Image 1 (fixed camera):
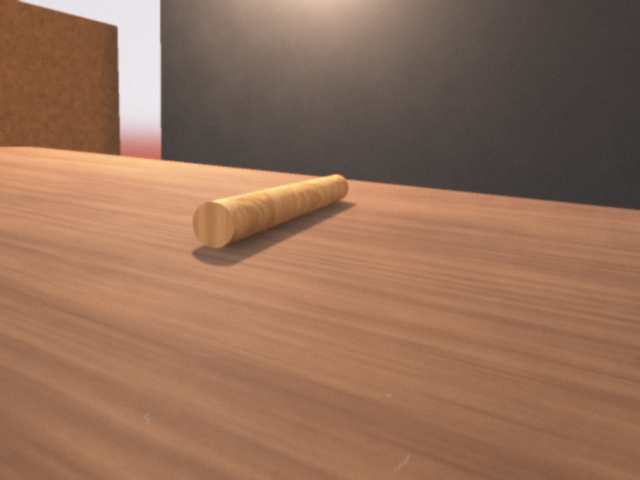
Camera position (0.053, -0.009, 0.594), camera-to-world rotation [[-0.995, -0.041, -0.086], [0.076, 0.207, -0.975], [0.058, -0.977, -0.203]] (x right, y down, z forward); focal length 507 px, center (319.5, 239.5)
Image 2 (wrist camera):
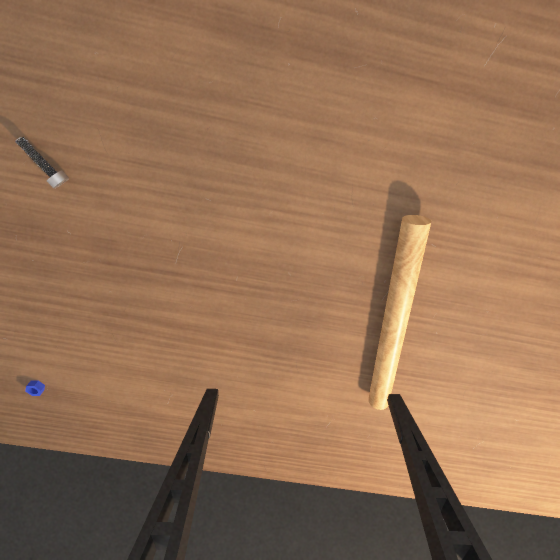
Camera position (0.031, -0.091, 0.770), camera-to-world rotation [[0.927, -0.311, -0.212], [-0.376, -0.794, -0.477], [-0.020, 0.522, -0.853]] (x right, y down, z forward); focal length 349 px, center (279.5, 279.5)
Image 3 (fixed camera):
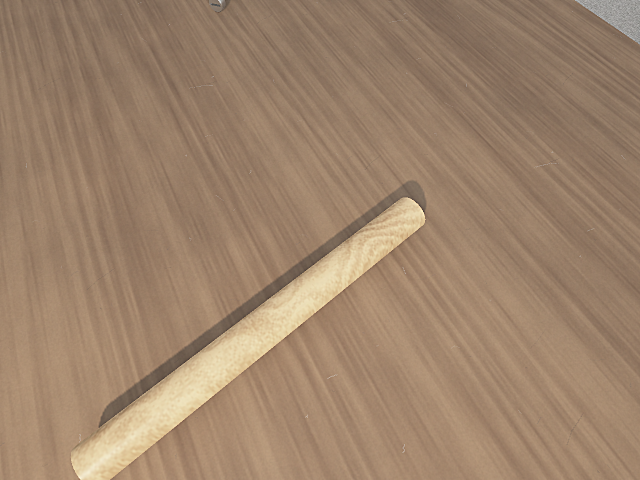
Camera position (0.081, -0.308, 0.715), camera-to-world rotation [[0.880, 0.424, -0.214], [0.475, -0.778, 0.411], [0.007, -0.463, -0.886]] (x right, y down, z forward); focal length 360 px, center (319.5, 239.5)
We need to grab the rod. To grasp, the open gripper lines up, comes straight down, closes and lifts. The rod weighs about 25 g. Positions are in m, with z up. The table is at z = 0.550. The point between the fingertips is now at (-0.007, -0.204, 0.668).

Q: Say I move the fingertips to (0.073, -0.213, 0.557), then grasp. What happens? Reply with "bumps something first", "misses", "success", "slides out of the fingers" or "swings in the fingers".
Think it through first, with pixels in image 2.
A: Open fingertips: (359, 238) and (469, 240)
Their height above the table: 0.007 m
Way in: clear.
The fingers overlap it by 0.011 m from their tips.
Width at the pads: 0.016 m
Once gripped, the pads press on it head-on.
Weight: about 25 g
Center of mass: (394, 325), 0.072 m horizontally from the middle of where it's gripped
The pads can hold that.
Answer: success
